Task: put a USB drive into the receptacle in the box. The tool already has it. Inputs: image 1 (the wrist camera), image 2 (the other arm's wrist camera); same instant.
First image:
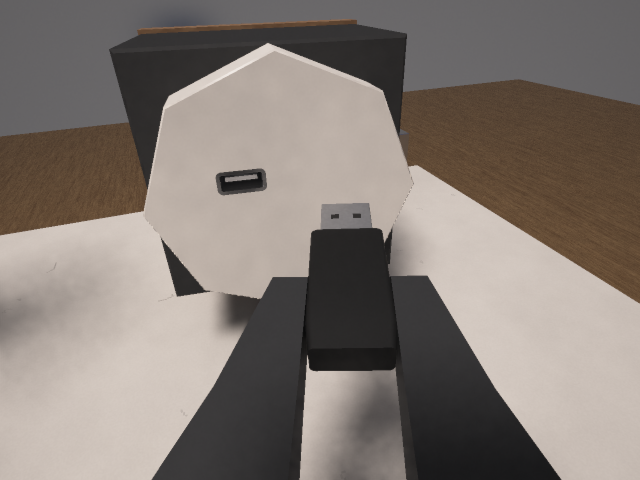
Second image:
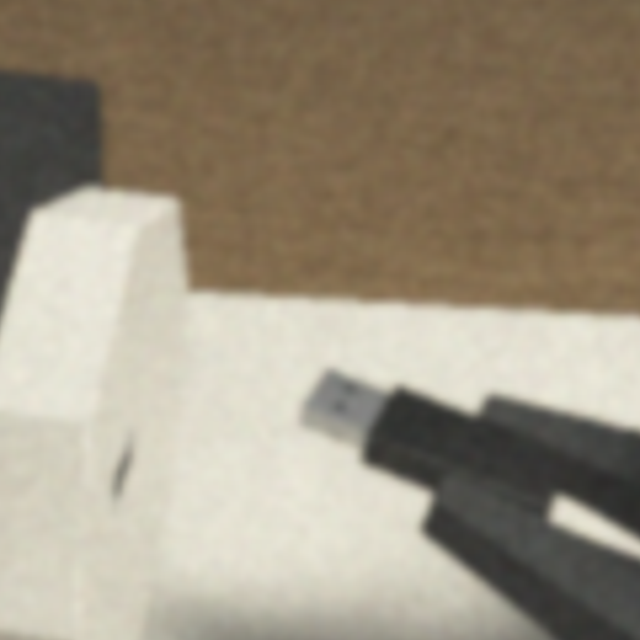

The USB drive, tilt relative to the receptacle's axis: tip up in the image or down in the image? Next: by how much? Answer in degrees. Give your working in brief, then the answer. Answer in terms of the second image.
Tip at (311, 394)
30 mm back along its center line: (477, 463)
If it were straight, that would be at (489, 418)
The difference has a component of 46.2 px down in the image
At about 6.03 px/mm, that's 46.2 / 6.03 = 7.7 mm
Its tail end leans asin(7.7 / 30) = 15° that way, so its tip points up in the image
Answer: Up, 15°
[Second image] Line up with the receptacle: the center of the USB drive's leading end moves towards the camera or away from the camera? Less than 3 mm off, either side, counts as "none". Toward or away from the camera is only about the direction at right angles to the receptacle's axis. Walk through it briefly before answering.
The second image: tip at (311, 394), receptacle at (122, 468)
The first image: tip at (345, 210), receptacle at (241, 181)
Let g be the gap along the axis, d the offset away from the second image's camera, and s the offset downward in the second image
s ≈ -16.0 mm
In the second image it looks 29.8 mm out along the axis: 0.98 g + 0.18 d + 0.01 s = 29.8
In the first image it looks 24.7 mm across the axis (right is positive): 0.77 d - 0.64 s = 24.7
Solving: g = 27.1 mm, d = 18.8 mm
Answer: Towards
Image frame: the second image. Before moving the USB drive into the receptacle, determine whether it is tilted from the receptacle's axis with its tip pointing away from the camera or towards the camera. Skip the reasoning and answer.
Away
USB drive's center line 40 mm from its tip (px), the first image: (351, 339)
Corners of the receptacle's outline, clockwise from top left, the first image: (219, 176), (261, 171), (263, 187), (221, 192)
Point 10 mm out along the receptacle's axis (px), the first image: (243, 195)
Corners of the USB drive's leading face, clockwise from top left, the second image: (327, 365), (321, 384), (296, 425), (301, 405)
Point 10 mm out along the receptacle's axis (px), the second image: (185, 477)
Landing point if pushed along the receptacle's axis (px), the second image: (155, 374)
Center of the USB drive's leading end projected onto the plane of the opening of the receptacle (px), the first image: (322, 172)
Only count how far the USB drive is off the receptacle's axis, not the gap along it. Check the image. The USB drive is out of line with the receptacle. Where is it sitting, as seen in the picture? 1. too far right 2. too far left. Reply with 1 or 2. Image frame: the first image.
1
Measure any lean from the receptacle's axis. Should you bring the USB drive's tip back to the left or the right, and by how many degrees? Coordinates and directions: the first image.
The left, 15°
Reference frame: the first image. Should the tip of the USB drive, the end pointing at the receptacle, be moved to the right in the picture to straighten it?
No
